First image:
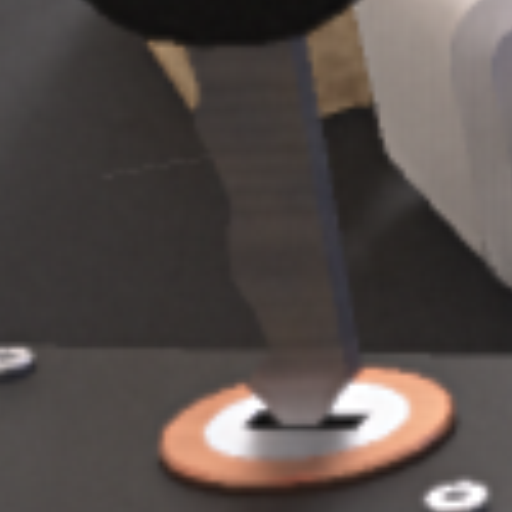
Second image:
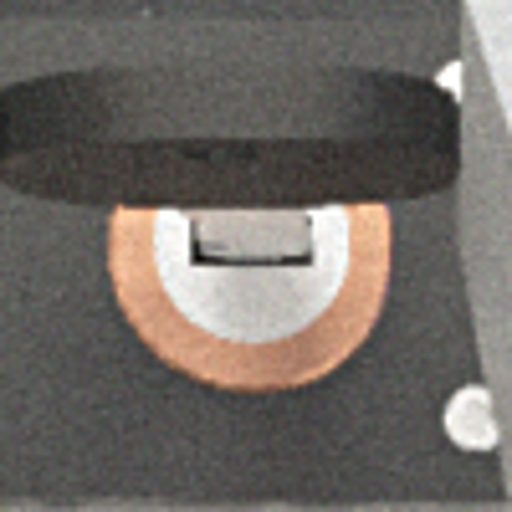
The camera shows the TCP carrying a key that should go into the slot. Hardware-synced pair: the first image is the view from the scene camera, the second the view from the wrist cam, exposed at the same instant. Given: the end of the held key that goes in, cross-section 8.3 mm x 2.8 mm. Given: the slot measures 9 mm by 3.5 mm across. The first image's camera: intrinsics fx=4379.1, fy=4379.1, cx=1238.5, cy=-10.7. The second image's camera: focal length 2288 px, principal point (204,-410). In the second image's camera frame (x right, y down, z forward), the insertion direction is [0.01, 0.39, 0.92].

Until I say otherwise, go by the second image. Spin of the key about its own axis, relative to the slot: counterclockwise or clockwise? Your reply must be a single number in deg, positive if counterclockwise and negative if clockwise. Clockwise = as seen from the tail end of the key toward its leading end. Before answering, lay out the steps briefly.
Across its leading end, its midline runs from (235,239) to (269,239)
Matched to the slot, that would run from (235,239) to (269,239)
So it's rolled about 0°
Answer: 0
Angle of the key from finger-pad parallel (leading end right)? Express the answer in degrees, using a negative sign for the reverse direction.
3
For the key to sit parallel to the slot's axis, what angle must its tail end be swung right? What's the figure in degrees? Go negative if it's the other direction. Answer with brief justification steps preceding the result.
Leading end at (252,239)
50 mm back along its center line: (220,116)
If it were straight, that would be at (261,113)
The difference has a component of 41.7 px left
At about 18.85 px/mm, that's 41.7 / 18.85 = 2.2 mm
Its tail end leans asin(2.2 / 50) = 3° that way, so its leading end points right
Answer: 3
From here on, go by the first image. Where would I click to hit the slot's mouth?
(307,421)
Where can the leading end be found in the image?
(307,418)
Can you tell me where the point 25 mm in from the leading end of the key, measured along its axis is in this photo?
(251,87)
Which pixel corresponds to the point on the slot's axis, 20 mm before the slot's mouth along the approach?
(274,157)
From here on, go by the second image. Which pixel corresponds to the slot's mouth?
(251,240)
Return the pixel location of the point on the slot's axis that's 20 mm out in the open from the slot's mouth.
(254,199)
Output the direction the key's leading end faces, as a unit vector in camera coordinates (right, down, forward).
[0.05, 0.39, 0.92]
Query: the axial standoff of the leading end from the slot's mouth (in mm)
0.2 mm
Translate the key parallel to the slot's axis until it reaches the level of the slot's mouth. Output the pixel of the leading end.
(252,239)
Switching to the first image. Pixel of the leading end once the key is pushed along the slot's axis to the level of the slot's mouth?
(308,420)
